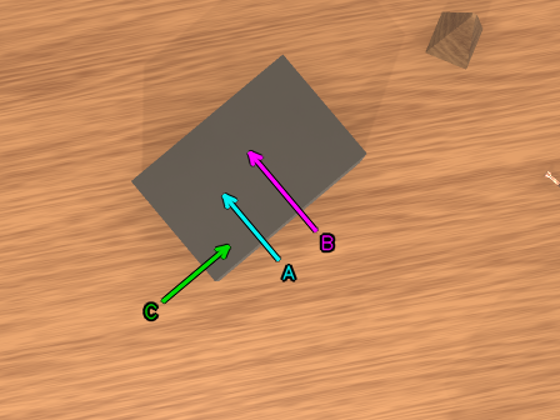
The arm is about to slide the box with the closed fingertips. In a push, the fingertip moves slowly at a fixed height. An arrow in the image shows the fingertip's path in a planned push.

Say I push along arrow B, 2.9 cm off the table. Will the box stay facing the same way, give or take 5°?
No.
